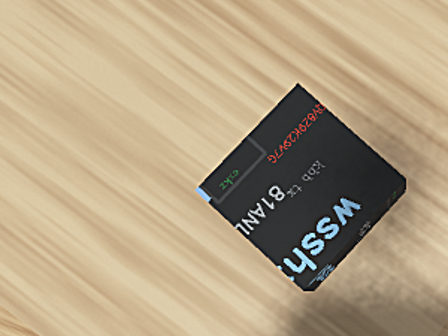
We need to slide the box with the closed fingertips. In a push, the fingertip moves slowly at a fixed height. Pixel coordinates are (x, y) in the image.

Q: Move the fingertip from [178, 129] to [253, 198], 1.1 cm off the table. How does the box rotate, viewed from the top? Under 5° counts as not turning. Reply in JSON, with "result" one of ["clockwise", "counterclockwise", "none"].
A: {"result": "counterclockwise"}
